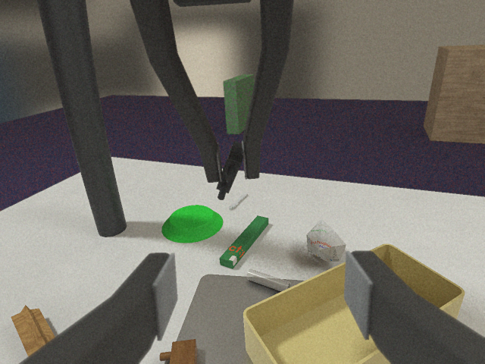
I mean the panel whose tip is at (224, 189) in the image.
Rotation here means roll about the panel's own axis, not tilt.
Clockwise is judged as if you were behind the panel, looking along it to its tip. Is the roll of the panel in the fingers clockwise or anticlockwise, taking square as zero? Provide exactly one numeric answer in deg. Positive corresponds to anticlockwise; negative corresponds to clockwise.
+24
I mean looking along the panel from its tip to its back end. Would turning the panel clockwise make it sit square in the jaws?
No
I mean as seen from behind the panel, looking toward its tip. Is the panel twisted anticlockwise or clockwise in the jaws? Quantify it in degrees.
24° anticlockwise
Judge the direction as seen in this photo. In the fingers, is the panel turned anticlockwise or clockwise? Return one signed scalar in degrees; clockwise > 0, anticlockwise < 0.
+24
